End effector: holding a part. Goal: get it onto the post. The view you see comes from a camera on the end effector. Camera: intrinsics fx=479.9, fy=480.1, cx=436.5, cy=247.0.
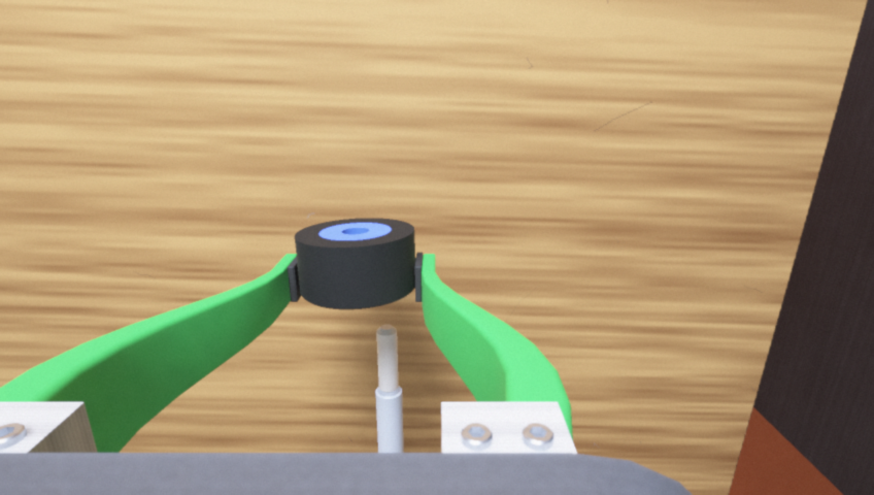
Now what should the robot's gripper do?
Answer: Swing the part's tail end 2° to the near side, pivoting on its leading end. Move the part 8.5 mm right and 7.9 mm to the far side. Then guide it straight on.

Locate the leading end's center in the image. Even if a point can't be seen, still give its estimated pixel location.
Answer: (359, 287)

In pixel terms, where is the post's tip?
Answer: (386, 326)

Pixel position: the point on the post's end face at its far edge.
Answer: (386, 324)

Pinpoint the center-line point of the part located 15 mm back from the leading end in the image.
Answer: (356, 244)

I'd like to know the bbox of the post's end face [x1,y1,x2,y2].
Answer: [380, 324, 392, 329]

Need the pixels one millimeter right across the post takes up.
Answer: 2.8

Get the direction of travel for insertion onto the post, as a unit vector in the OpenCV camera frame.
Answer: [0.00, 0.95, 0.31]

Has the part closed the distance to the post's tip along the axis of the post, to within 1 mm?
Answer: no

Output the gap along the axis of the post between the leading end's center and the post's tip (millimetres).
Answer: 19.1 mm

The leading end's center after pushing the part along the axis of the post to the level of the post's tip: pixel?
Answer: (362, 339)

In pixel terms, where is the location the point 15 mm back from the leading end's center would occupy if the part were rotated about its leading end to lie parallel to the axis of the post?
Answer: (357, 244)

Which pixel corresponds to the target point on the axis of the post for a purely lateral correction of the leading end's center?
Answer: (384, 277)

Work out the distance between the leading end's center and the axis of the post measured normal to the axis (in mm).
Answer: 11.6 mm
